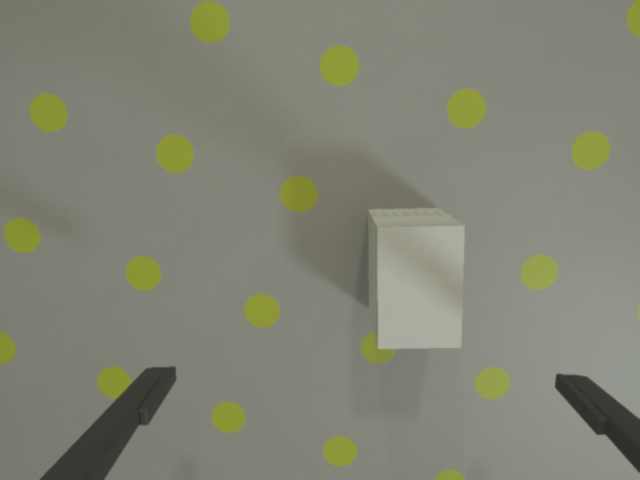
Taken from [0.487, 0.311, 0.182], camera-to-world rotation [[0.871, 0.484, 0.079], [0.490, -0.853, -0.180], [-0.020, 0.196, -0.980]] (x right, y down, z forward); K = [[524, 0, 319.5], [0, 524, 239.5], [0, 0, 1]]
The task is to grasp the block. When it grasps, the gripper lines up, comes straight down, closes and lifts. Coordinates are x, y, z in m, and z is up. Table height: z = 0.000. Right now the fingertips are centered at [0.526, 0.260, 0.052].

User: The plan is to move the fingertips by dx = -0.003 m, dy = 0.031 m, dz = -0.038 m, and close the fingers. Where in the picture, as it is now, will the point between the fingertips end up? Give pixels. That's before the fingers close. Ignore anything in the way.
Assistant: [398, 242]

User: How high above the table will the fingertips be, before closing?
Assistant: 0.014 m

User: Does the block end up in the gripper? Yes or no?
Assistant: Yes

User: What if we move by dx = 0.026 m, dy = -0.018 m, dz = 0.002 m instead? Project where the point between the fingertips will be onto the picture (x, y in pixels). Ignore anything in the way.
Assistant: [411, 476]

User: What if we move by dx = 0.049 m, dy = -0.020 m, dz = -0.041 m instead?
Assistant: [447, 433]

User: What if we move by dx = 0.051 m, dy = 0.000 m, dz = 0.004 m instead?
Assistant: [529, 471]
